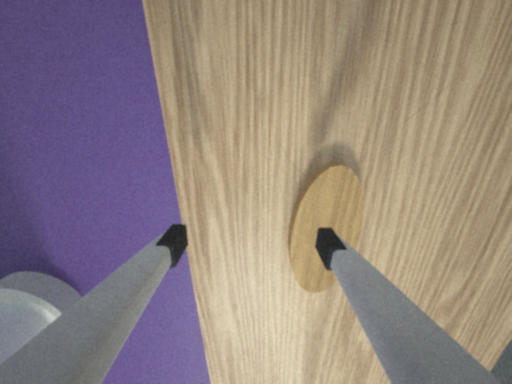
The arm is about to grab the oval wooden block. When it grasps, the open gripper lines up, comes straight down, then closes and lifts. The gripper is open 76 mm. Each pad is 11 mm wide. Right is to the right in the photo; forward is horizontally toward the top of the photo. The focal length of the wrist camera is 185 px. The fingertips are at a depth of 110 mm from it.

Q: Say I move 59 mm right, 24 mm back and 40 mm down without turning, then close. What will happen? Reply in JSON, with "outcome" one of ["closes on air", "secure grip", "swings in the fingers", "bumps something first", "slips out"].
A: {"outcome": "secure grip"}

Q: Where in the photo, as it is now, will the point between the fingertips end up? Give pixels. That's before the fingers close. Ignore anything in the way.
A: (322, 233)

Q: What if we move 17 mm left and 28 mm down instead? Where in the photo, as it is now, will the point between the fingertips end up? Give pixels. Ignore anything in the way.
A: (230, 214)

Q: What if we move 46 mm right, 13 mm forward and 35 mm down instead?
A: (314, 194)

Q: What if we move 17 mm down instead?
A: (252, 222)

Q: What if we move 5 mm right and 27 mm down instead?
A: (260, 215)

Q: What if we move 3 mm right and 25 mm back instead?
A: (257, 269)
